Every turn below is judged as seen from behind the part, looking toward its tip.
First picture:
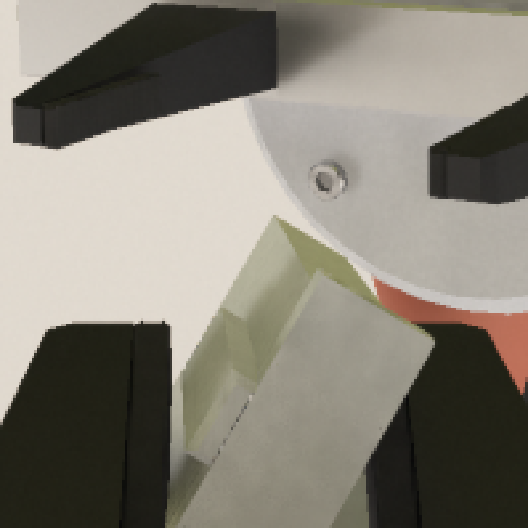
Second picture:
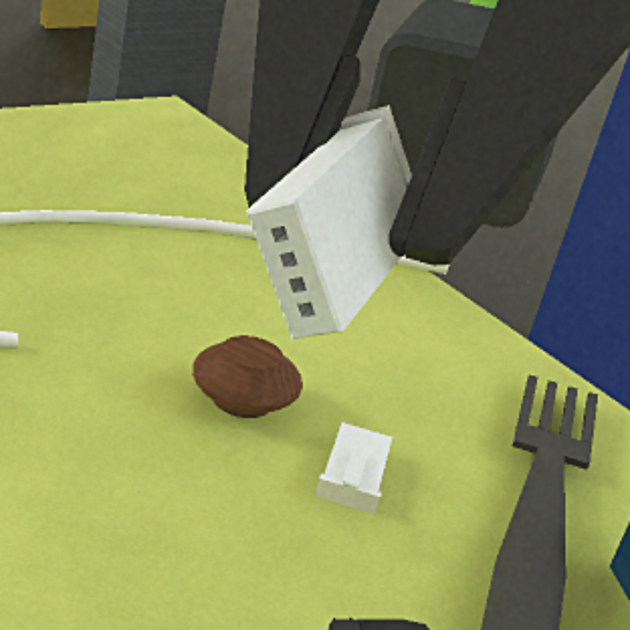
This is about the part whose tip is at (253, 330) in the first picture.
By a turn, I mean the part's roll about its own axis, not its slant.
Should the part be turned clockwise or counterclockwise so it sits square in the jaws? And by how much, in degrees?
31° counterclockwise
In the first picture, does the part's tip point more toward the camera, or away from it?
Away
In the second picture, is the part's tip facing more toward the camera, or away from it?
Toward
